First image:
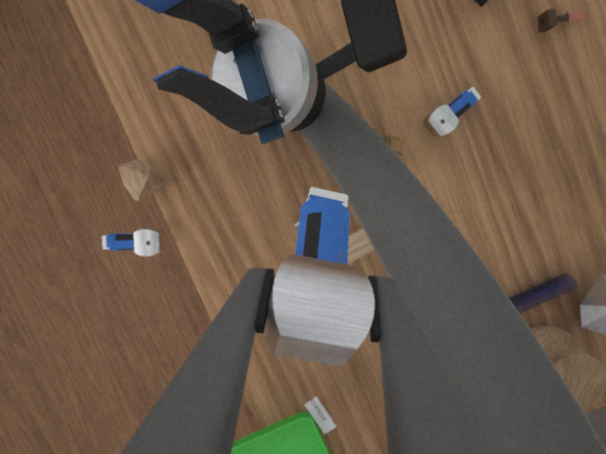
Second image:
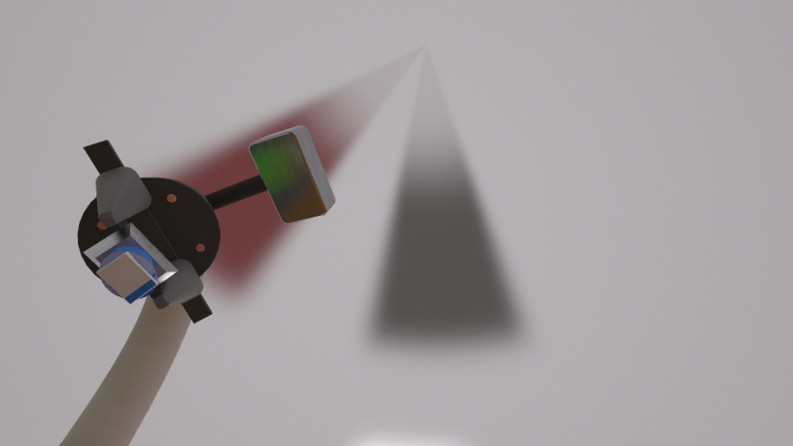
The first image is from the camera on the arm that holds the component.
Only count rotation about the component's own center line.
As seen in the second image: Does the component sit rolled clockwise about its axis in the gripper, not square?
No
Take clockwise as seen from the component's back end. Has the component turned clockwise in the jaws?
Yes
